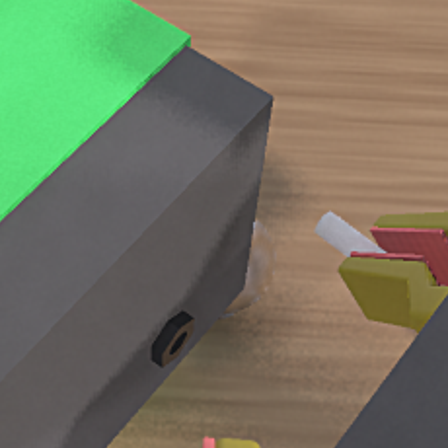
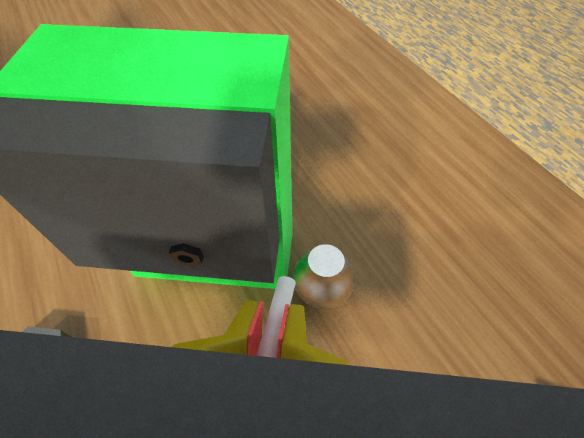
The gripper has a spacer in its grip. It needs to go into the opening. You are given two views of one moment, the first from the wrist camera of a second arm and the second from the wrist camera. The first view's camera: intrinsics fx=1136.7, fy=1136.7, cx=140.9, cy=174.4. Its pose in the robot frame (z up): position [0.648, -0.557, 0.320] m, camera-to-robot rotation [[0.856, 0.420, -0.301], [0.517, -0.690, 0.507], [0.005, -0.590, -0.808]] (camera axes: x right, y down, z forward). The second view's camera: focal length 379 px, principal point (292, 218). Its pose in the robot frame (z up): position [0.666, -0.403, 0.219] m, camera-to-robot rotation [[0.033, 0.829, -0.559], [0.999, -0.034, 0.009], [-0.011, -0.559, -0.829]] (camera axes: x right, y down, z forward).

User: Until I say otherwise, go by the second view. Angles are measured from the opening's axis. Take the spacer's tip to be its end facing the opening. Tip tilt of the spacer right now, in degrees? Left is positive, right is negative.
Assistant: -8°

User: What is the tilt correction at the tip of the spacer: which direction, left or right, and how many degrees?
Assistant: Left, 8°

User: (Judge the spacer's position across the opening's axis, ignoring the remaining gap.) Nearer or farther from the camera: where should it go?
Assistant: farther

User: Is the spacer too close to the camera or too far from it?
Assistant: Too close

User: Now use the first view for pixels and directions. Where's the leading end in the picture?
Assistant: (323, 222)

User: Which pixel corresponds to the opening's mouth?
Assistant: (178, 343)

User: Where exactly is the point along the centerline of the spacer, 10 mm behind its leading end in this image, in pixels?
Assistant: (356, 246)

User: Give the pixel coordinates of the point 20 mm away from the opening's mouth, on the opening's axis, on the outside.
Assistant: (248, 392)

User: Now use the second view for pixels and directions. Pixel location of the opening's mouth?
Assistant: (185, 259)

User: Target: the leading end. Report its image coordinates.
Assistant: (287, 280)

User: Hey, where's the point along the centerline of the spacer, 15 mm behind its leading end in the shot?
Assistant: (276, 320)

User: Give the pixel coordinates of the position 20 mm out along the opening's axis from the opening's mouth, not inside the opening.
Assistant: (171, 306)

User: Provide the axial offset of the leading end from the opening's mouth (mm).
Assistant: 11

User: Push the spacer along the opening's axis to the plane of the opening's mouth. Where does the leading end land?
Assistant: (290, 255)

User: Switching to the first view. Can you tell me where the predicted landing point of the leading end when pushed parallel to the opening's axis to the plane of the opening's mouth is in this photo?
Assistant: (287, 199)

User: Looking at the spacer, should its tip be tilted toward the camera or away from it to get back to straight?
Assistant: toward

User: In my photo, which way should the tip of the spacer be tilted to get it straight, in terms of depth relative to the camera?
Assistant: Toward the camera
